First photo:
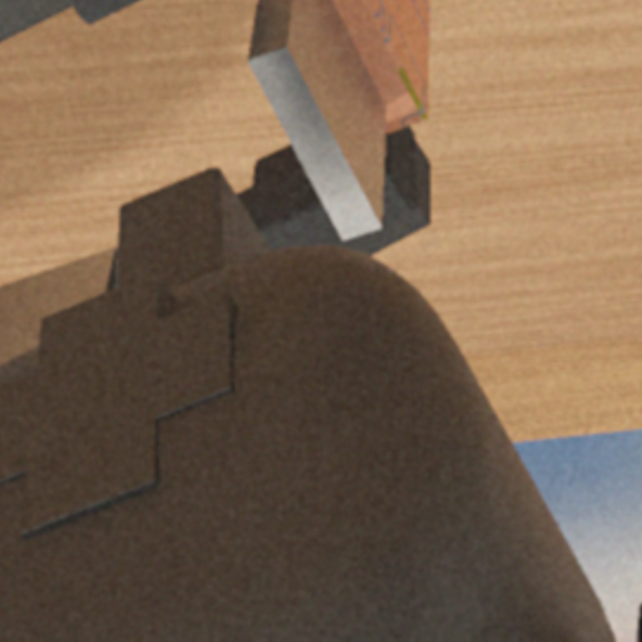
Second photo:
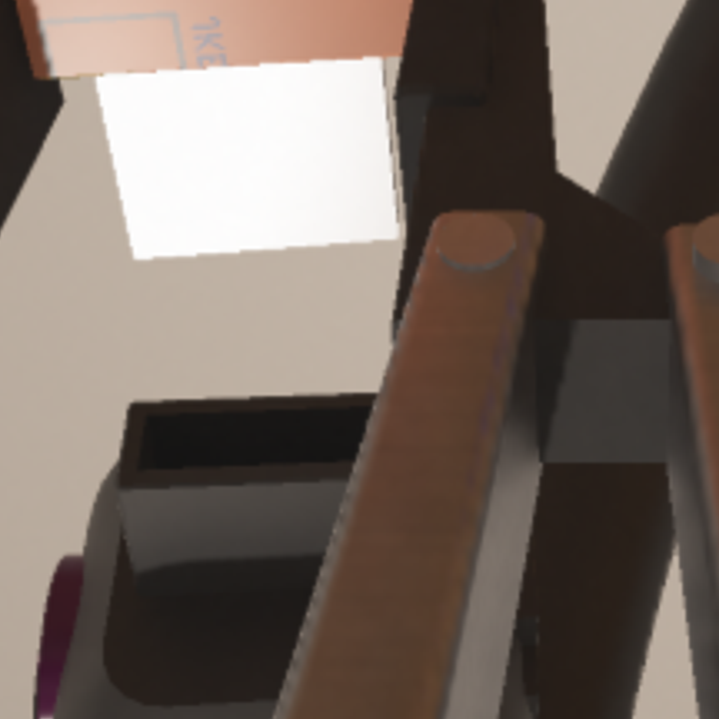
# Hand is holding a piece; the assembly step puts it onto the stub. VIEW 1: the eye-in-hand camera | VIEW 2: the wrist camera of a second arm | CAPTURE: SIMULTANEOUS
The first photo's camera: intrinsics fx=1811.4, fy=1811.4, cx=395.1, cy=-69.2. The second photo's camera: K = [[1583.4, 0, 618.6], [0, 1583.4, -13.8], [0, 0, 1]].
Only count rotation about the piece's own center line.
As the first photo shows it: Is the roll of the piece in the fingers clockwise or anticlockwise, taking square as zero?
Anticlockwise
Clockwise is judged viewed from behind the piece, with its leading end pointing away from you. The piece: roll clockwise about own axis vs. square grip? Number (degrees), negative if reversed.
-23
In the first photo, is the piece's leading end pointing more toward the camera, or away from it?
Away
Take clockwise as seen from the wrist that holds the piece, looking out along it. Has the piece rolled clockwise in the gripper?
No
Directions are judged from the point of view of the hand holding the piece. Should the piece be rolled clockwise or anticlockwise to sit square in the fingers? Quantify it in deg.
23° clockwise
